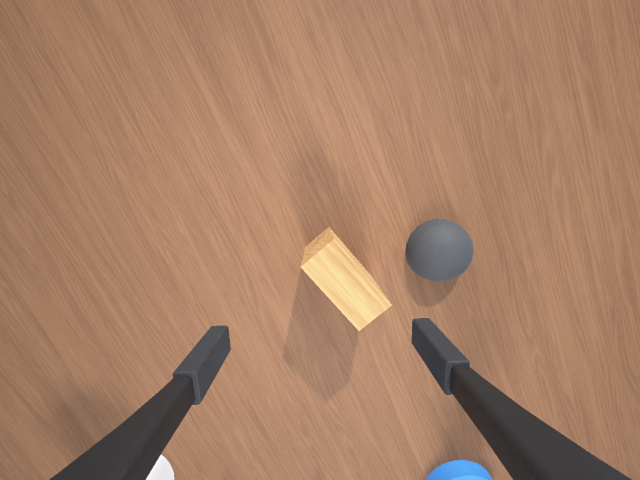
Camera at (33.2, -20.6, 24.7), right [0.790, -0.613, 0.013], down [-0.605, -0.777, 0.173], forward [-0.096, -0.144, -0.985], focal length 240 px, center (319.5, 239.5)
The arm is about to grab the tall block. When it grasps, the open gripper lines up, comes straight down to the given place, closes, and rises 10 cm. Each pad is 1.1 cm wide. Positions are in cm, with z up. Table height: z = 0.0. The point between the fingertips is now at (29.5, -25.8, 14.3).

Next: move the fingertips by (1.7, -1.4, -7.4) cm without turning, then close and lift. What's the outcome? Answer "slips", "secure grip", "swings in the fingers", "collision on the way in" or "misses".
secure grip

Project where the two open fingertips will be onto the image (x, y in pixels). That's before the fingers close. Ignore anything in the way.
(292, 284) and (402, 280)

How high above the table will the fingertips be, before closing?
6.8 cm

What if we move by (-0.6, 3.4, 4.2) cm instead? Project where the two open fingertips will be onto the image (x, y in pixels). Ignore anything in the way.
(81, 349) and (385, 337)

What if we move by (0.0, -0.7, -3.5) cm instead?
(257, 313) and (395, 308)
